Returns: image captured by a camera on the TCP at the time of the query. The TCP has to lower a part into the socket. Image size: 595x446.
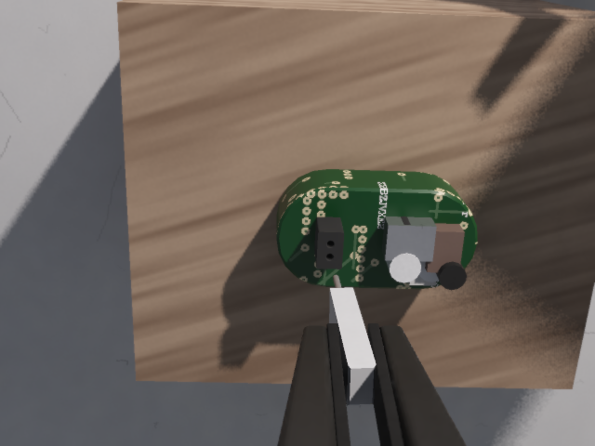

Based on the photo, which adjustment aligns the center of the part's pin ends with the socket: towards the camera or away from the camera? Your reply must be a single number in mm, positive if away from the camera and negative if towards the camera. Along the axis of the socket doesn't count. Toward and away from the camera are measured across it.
0

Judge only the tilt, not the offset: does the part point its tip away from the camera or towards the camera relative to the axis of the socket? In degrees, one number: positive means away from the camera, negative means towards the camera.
-2

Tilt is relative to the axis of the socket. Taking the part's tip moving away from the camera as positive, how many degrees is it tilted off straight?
-2°

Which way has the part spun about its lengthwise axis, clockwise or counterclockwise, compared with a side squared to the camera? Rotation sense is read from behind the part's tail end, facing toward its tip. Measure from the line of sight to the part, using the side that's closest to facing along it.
clockwise

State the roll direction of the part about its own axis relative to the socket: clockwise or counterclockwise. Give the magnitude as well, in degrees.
counterclockwise, 2 deg

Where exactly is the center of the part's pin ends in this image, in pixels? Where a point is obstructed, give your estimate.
(335, 284)

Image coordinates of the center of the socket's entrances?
(330, 250)

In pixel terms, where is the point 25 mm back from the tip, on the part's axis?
(358, 372)

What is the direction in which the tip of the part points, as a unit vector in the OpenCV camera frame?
[-0.07, -0.38, 0.92]

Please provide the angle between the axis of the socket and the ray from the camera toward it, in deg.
24 deg

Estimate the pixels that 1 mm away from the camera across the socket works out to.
5.1

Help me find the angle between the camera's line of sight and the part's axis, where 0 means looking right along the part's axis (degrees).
28 deg

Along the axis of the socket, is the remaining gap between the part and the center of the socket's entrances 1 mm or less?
no

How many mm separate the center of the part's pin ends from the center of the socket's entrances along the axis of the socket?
14 mm

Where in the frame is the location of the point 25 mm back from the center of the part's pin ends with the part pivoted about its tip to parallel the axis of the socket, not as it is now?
(349, 369)

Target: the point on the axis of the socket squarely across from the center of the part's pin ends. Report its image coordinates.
(335, 284)

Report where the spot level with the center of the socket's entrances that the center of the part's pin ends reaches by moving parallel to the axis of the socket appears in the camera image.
(330, 251)

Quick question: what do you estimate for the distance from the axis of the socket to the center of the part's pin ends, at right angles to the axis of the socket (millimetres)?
0 mm

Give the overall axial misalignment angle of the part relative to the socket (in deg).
3 deg
